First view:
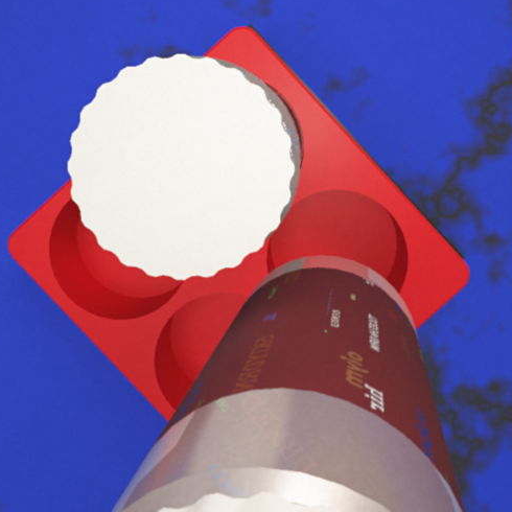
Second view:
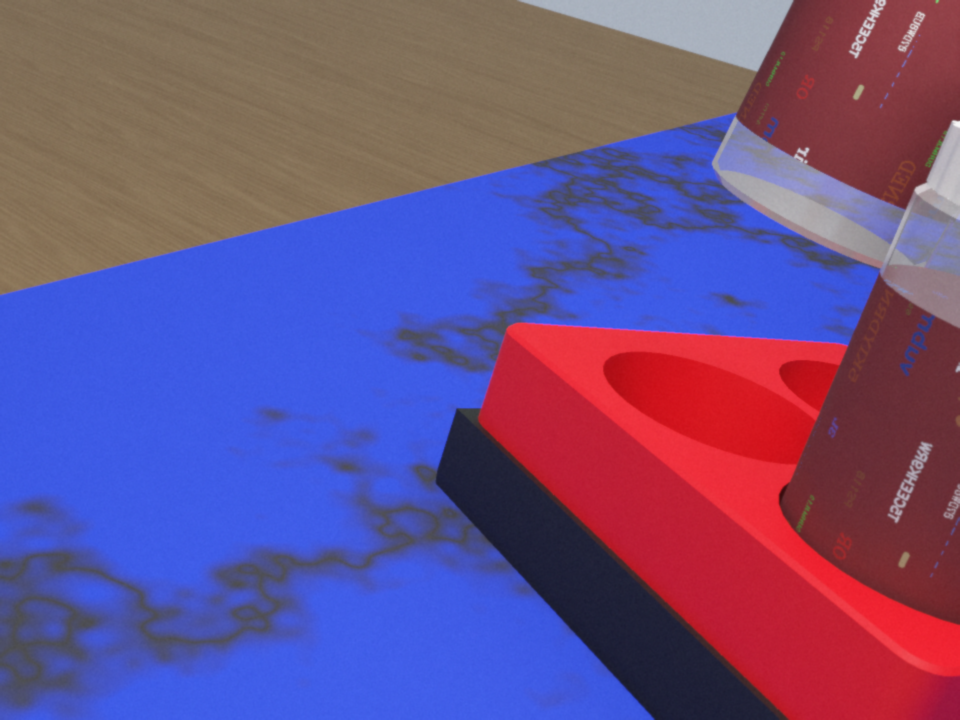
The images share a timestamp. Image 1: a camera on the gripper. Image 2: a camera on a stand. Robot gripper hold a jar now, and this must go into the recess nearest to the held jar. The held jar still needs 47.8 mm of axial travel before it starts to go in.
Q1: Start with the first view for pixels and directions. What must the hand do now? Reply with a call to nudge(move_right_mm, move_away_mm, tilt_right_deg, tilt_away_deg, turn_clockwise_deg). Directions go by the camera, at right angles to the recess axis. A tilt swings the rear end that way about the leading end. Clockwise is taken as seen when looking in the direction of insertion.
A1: nudge(8.7, -10.4, 6, 2, 0)
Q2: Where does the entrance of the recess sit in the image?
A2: [337, 260]
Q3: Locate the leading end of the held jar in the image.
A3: [325, 342]
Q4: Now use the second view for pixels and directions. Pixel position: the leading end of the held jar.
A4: [814, 220]
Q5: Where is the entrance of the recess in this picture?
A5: [716, 404]
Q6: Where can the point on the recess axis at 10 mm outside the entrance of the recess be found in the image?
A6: [731, 367]
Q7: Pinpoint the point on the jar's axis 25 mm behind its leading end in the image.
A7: [867, 123]
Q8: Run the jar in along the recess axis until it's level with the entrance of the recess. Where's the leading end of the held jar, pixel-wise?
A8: [743, 397]
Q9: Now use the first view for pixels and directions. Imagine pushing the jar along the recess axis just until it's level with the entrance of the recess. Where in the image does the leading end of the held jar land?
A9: [320, 288]
